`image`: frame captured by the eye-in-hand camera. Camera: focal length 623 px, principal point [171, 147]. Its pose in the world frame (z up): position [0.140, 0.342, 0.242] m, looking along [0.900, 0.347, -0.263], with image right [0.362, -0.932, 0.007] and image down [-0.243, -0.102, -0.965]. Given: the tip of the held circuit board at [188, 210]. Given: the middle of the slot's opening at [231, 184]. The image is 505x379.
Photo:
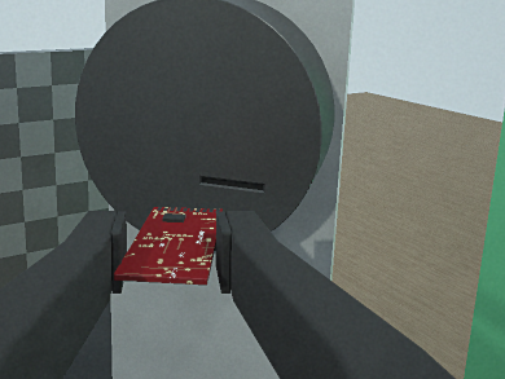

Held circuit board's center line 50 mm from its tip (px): [163, 272]
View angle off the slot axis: 24 deg
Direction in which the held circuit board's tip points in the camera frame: [0.14, -0.19, 0.97]
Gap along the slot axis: 23 mm
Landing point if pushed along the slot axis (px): [210, 188]
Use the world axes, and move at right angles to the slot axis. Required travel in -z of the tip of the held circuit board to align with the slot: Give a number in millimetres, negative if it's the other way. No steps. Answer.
-2
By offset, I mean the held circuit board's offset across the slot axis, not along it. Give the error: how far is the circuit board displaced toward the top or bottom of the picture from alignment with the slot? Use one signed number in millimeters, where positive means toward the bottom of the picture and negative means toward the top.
+2 mm
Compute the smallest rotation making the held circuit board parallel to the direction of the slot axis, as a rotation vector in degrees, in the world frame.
[0, -4, -13]
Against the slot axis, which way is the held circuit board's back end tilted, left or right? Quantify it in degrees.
Right, 13 deg
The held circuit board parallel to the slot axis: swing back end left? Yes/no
Yes
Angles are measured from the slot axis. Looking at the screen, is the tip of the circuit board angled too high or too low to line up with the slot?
Too low
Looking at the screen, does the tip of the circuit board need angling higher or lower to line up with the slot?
Higher
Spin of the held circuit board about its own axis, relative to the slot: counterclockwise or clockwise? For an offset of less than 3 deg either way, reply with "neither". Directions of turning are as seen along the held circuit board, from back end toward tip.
neither
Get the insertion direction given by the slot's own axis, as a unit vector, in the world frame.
[1.00, 0.00, 0.00]
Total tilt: 14 deg
